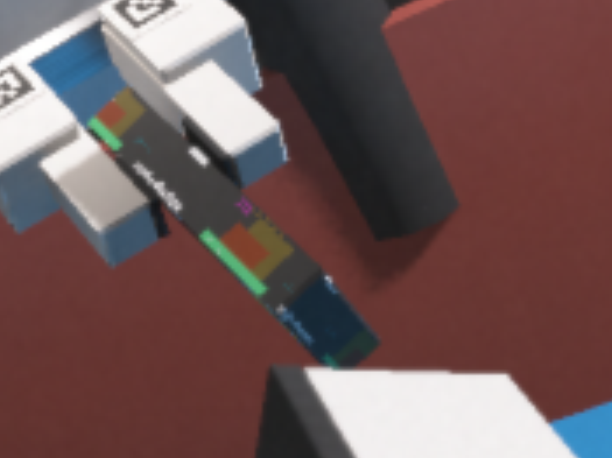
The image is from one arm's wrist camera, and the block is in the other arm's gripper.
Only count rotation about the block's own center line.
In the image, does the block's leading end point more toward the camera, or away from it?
toward
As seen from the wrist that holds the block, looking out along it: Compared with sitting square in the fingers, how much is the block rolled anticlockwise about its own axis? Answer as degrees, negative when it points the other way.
-16.1
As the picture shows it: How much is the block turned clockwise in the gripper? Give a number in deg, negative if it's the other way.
-16.1
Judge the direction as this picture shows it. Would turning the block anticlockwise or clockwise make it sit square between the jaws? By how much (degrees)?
16.1° clockwise
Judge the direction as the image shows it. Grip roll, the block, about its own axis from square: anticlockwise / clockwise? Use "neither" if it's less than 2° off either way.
anticlockwise
